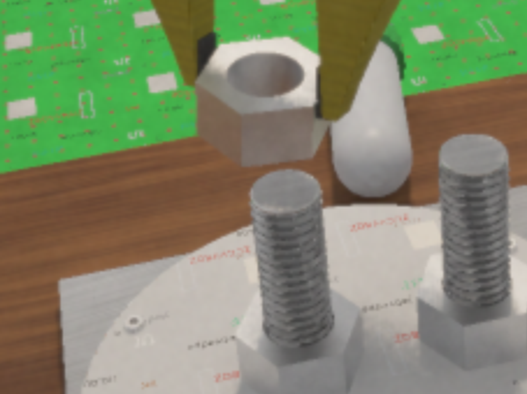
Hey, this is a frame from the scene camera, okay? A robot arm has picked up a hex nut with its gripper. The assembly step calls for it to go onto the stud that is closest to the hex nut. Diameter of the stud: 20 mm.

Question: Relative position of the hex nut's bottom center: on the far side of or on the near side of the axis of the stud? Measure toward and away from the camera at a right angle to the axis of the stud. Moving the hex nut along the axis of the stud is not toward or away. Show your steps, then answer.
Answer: Bottom at [265, 126], stud at [284, 189]
Gap along the axis ≈ 19.2 mm
Pushed straight on, it lands at [271, 185]
Its miss has a component of 5.8 px to the far side
Scale that way ≈ 2.21 px/mm
Offset = 5.8 / 2.21 = 2.6 mm
Answer: Far side
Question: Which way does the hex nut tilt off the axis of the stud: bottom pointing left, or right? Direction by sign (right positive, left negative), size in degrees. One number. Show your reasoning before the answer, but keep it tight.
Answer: Bottom at [265, 126]
10 mm back along its center line: [265, 95]
If it were straight, that would be at [262, 94]
The difference has a component of 3.3 px right
At about 3.79 px/mm, that's 3.3 / 3.79 = 0.9 mm
Its top leans asin(0.9 / 10) = 5° that way, so its bottom points left
Answer: -5
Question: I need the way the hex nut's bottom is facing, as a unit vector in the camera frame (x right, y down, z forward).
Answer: [-0.02, 0.88, 0.47]
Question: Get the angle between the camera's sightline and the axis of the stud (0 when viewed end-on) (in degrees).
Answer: 54
